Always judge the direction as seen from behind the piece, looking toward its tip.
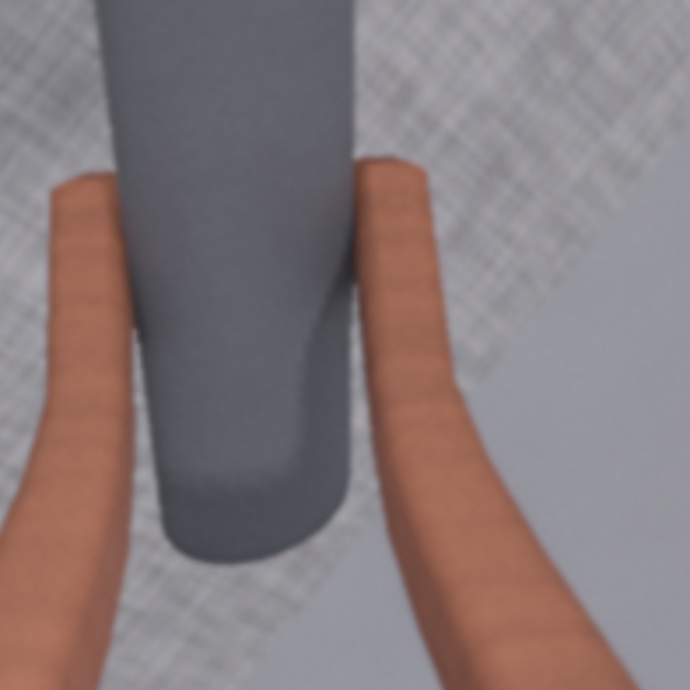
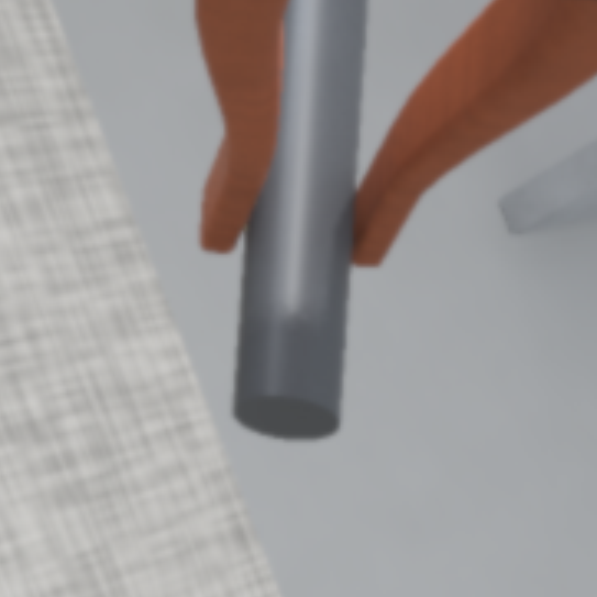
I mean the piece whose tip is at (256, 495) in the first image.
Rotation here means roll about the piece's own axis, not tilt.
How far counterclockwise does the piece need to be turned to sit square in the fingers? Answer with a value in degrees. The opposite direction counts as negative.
-26
